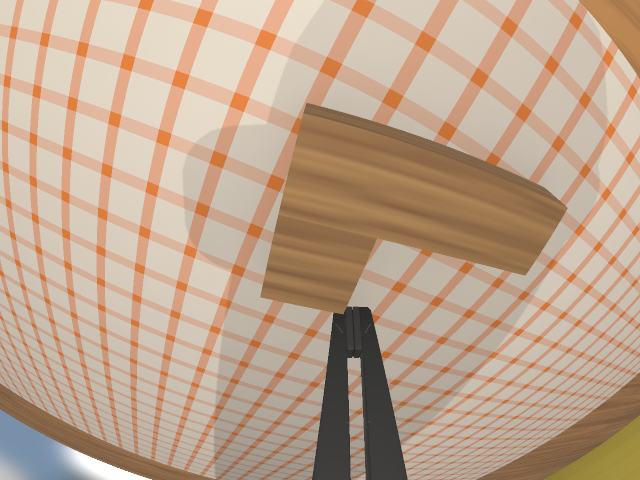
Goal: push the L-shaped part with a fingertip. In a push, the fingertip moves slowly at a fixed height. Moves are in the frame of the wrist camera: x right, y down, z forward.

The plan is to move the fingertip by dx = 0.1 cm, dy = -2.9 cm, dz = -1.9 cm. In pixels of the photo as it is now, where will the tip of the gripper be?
(362, 226)

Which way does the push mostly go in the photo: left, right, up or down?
up

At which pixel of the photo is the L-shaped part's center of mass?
(402, 213)

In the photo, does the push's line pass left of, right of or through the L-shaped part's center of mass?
Left of it

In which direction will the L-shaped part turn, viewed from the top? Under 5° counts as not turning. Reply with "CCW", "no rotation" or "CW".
CW

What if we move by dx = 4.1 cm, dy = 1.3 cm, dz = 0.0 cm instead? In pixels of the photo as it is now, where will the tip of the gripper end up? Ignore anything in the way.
(456, 341)

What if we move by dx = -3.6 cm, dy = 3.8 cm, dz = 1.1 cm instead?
(260, 391)
